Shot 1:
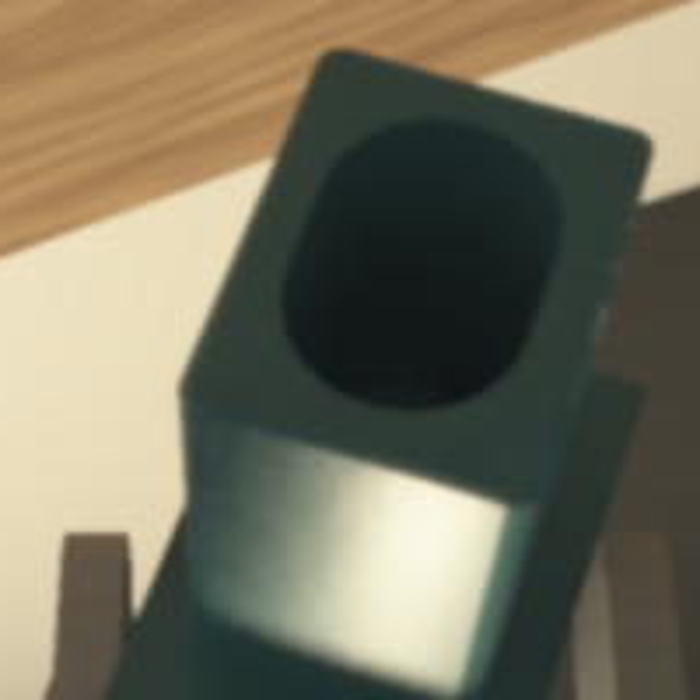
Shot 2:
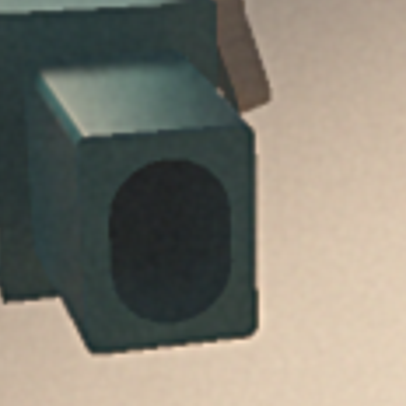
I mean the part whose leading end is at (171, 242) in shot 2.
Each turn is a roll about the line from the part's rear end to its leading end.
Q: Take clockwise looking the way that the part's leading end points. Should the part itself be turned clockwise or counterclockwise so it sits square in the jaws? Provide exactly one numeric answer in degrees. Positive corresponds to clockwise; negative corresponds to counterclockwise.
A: 20
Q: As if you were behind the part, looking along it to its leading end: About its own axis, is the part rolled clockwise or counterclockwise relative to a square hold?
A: Counterclockwise
